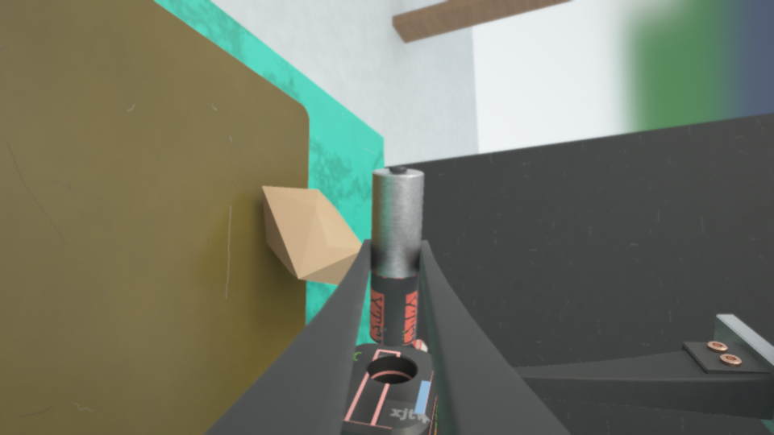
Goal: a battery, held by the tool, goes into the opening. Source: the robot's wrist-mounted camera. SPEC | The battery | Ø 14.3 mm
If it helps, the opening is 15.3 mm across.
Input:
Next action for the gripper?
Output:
It's lined up and straight, so push it straight in.
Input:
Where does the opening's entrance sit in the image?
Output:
x=391, y=368
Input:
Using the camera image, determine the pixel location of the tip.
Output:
x=392, y=335
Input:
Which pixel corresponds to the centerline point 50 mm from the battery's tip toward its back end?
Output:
x=398, y=171
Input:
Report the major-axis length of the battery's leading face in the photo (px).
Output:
47 px
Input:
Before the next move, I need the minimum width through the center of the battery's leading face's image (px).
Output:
24 px
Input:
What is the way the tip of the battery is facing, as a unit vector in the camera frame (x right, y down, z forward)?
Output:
[-0.03, 0.97, 0.26]
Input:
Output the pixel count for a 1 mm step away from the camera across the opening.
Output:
1.9
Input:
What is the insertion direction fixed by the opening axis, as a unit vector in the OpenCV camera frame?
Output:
[-0.02, 0.97, 0.25]
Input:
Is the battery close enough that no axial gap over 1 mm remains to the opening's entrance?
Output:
no
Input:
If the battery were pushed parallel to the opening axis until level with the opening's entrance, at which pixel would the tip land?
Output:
x=392, y=367
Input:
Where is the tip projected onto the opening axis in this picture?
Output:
x=392, y=335
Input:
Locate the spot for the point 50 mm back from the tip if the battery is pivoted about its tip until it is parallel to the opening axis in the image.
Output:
x=396, y=171
